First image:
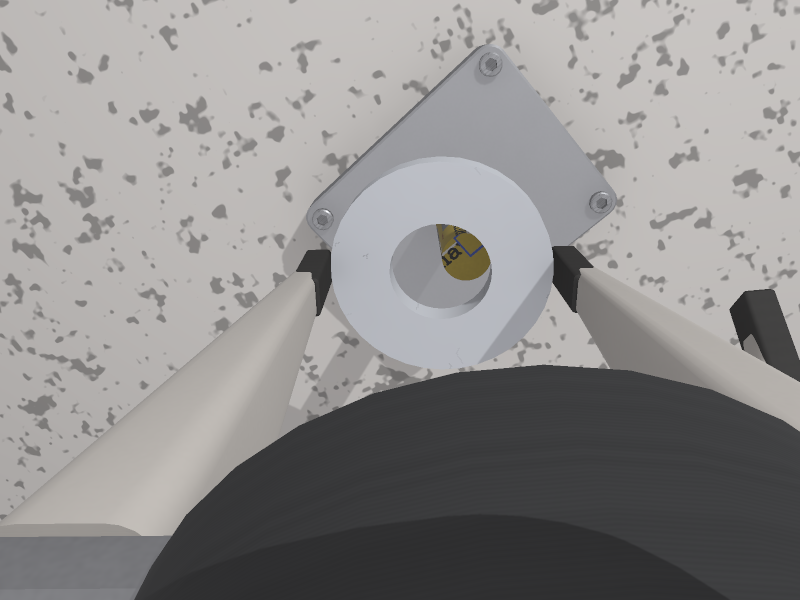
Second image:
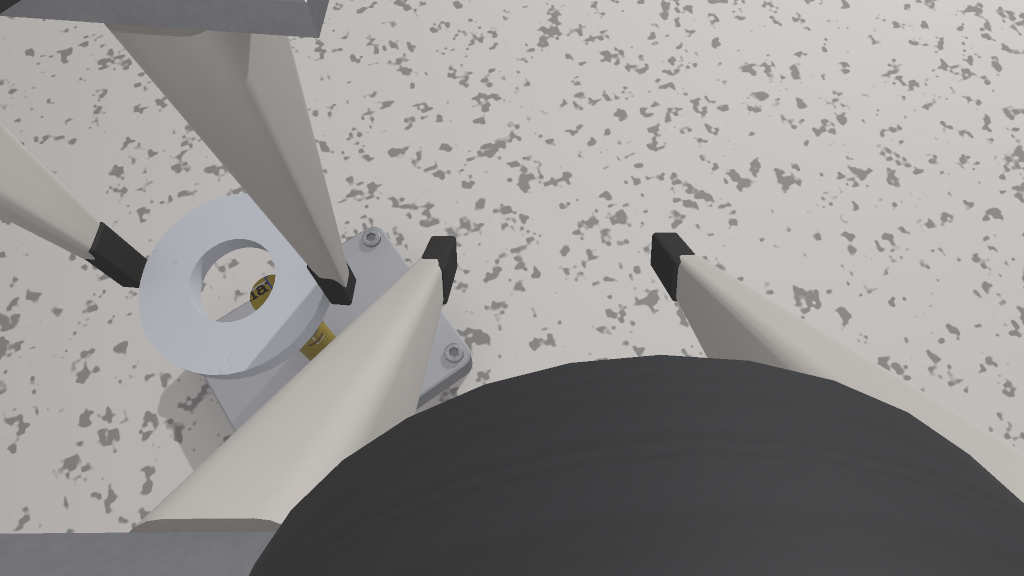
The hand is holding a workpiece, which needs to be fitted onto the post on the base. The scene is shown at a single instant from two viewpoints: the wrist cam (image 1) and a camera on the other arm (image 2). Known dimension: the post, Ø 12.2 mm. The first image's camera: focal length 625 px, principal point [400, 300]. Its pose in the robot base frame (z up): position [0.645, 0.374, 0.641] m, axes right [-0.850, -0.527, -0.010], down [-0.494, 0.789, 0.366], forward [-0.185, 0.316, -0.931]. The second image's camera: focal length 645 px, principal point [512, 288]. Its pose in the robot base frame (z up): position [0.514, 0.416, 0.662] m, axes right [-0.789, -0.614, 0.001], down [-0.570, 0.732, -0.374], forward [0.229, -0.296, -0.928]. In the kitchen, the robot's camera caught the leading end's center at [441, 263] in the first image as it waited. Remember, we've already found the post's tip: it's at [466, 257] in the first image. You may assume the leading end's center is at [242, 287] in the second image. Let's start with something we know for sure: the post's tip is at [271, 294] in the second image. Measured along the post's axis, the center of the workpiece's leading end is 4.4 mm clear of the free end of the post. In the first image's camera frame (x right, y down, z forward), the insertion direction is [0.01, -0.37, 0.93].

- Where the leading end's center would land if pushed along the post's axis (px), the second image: [248, 292]
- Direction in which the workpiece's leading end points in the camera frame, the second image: [0.08, 0.33, 0.94]
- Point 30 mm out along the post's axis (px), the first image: [480, 302]
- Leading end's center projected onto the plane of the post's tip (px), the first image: [440, 258]

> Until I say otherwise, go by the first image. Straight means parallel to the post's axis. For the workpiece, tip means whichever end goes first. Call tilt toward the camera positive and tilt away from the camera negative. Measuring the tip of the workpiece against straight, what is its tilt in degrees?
+2°

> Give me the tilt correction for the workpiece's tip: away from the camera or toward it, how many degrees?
Away from the camera, 2°
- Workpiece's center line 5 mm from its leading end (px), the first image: [440, 271]

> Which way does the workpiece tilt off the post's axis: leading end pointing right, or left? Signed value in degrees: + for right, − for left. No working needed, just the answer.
+5

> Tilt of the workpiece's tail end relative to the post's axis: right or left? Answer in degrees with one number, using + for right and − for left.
-5
